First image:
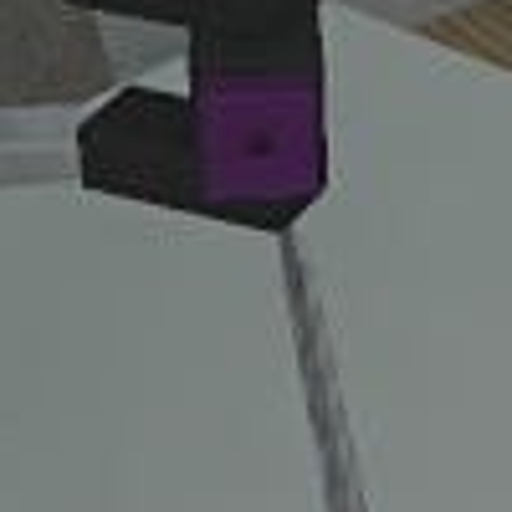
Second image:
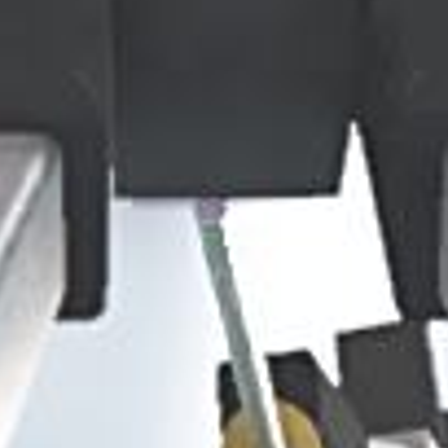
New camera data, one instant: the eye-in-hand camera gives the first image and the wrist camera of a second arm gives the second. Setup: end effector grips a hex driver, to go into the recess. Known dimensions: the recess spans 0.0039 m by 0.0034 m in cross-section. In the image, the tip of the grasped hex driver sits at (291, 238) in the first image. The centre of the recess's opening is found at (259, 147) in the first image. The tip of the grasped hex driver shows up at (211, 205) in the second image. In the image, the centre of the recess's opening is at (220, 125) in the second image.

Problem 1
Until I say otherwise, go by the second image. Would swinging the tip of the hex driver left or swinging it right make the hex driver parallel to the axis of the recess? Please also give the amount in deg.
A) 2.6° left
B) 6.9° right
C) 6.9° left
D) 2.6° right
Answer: B
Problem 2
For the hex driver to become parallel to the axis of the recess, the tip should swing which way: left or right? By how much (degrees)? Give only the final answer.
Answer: Right, 6.9°
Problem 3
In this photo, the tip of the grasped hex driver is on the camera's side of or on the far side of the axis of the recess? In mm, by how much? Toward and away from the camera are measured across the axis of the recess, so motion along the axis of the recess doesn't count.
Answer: Far side, 3.2 mm
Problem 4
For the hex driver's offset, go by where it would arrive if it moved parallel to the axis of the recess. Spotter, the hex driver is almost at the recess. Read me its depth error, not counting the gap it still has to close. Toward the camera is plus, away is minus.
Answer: -3.2 mm
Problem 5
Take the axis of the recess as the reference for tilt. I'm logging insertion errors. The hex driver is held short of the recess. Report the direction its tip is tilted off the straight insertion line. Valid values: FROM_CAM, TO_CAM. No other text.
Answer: TO_CAM
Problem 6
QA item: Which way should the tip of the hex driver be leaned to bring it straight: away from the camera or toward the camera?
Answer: The tip should be leaned 3.8° away from the camera.
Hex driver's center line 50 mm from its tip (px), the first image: (337, 468)
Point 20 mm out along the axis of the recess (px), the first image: (262, 233)
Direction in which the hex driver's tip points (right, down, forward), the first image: [-0.09, -0.39, 0.92]
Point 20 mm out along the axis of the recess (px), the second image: (212, 235)
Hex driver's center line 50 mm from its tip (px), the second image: (253, 385)
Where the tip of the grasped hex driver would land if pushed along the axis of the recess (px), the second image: (219, 88)
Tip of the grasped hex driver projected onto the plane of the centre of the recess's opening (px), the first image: (285, 146)
